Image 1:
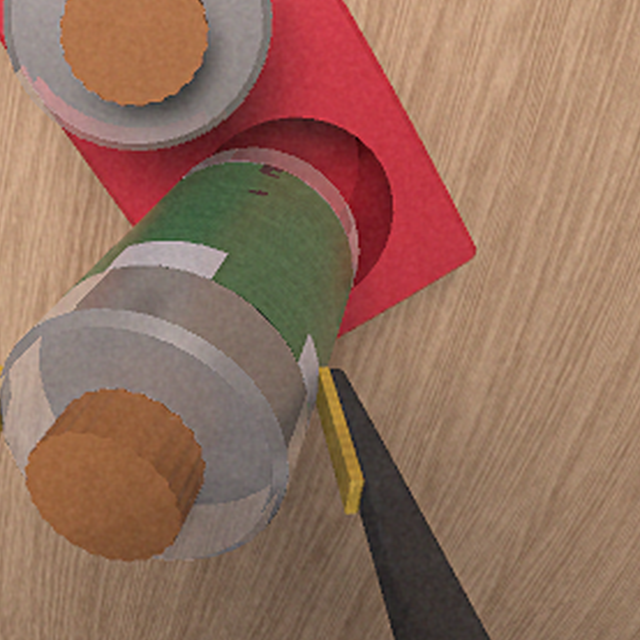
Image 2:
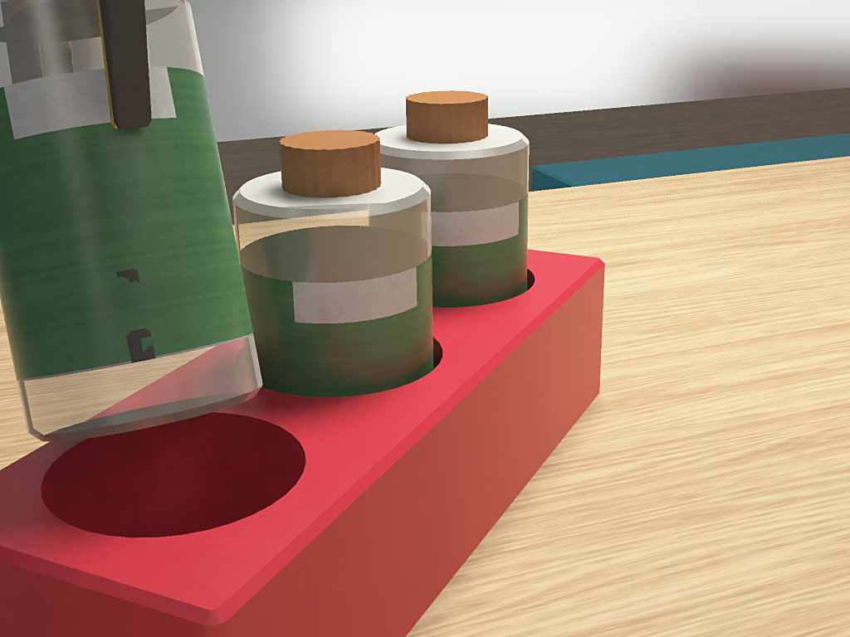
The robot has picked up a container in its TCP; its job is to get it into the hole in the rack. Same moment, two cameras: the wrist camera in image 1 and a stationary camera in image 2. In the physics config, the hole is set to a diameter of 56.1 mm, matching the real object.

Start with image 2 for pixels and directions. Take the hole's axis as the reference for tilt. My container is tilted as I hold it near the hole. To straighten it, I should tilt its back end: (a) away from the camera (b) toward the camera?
b
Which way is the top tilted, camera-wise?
Away from the camera.
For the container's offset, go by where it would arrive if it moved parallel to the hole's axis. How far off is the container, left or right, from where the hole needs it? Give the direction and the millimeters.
4.3 mm left
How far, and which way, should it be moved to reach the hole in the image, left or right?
4.3 mm right
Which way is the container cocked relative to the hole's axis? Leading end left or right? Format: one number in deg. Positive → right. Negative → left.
+5
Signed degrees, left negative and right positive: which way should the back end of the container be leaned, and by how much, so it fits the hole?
+5°
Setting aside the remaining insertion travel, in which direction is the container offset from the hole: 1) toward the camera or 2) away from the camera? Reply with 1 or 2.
2
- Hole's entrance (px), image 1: (291, 220)
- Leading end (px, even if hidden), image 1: (260, 241)
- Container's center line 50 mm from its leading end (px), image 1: (202, 338)
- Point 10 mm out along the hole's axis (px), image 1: (296, 235)
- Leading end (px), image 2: (149, 415)
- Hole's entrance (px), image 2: (176, 468)
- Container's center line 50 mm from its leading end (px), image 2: (105, 191)
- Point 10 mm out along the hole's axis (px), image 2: (171, 426)
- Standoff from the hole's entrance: 0.0094 m
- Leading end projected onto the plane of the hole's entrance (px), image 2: (154, 453)
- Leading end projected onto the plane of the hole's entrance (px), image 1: (256, 227)
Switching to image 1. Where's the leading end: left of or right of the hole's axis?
Left
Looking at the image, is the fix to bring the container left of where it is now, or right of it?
The fix is to bring it right.
